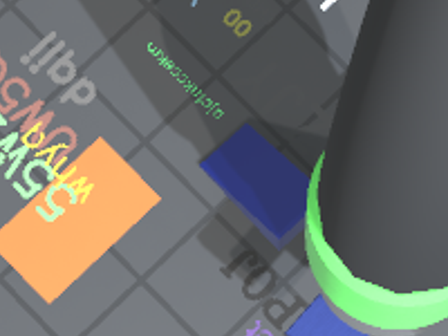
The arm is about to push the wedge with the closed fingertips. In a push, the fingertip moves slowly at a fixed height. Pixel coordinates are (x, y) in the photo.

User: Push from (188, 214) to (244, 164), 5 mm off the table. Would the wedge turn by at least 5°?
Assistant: Yes
